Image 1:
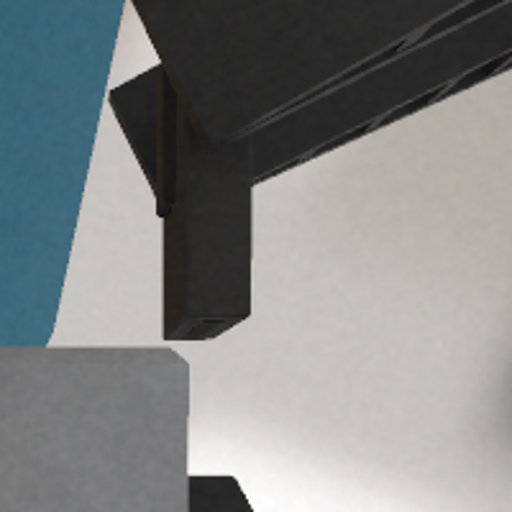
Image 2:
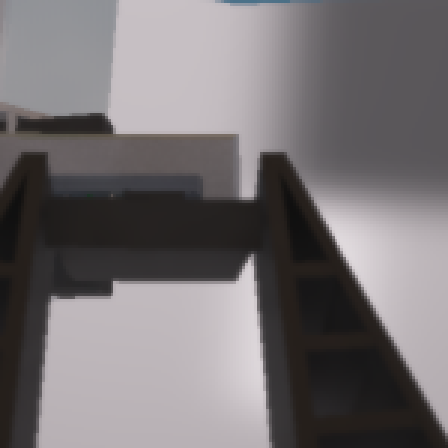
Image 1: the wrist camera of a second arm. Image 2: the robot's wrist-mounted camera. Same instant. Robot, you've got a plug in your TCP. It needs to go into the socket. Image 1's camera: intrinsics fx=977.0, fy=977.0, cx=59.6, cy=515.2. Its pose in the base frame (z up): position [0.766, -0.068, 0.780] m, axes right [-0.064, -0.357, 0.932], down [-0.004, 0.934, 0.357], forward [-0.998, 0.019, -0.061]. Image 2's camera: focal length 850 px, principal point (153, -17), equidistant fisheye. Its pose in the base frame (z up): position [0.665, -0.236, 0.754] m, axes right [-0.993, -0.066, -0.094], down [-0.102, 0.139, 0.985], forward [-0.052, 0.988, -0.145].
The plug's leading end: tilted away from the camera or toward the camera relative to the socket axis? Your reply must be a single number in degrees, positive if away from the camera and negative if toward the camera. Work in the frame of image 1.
0
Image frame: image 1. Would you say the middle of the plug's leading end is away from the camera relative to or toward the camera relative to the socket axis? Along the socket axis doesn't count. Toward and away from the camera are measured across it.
away
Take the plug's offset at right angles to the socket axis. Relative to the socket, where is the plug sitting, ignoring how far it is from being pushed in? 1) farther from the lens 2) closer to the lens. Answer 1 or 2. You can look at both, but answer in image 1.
1
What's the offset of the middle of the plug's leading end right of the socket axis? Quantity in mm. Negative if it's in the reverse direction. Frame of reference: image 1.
+12.9
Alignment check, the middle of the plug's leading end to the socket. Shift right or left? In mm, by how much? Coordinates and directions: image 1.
12.9 mm left
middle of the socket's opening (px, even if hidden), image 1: (85, 366)
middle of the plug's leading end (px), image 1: (201, 330)
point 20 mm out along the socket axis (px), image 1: (86, 178)
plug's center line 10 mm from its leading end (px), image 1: (201, 241)
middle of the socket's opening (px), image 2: (123, 194)
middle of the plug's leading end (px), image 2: (154, 263)
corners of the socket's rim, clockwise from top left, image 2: (44, 174), (203, 174), (203, 213), (42, 213)
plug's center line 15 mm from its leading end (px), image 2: (153, 245)
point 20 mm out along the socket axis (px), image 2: (118, 162)
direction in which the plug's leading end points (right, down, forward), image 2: [0.01, 0.49, 0.87]
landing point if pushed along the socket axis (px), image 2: (154, 267)
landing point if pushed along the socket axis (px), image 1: (200, 368)
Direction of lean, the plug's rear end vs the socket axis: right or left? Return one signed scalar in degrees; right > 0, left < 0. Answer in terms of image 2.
0
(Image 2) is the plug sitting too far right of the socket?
yes
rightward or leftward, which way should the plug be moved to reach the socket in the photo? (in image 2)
leftward
